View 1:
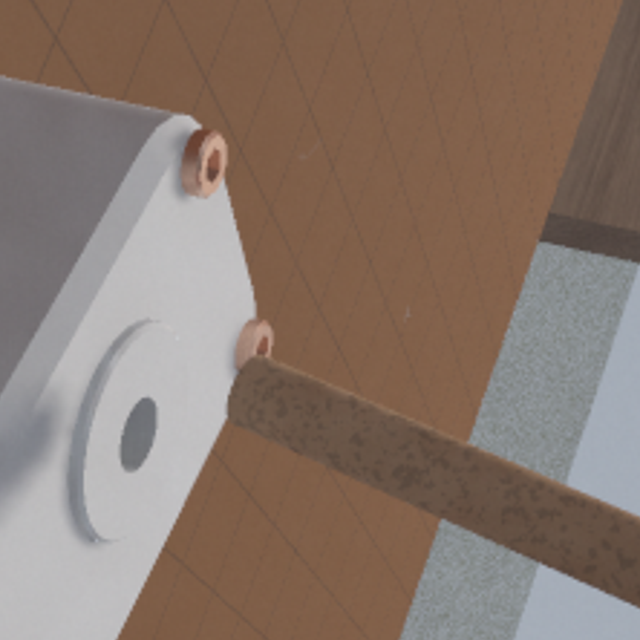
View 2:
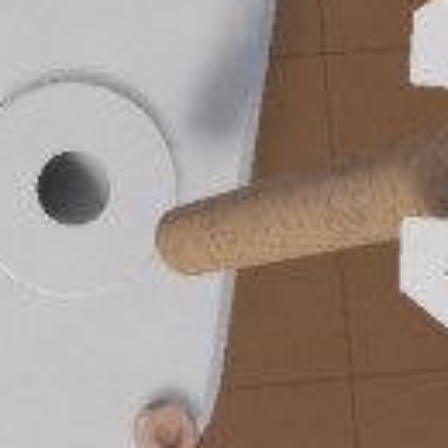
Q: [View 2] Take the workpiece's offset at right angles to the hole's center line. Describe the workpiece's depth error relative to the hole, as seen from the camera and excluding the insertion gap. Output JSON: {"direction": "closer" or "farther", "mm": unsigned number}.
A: {"direction": "farther", "mm": 8}
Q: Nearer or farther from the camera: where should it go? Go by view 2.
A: nearer
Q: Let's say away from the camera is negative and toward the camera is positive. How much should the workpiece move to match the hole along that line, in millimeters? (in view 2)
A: +8 mm
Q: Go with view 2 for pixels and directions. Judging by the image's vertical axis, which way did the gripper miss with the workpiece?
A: Down
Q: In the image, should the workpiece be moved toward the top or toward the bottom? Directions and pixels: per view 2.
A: Top
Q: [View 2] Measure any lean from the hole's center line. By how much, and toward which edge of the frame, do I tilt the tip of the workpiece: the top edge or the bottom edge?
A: 10° toward the top edge
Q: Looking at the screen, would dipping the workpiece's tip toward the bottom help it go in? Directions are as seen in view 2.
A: No
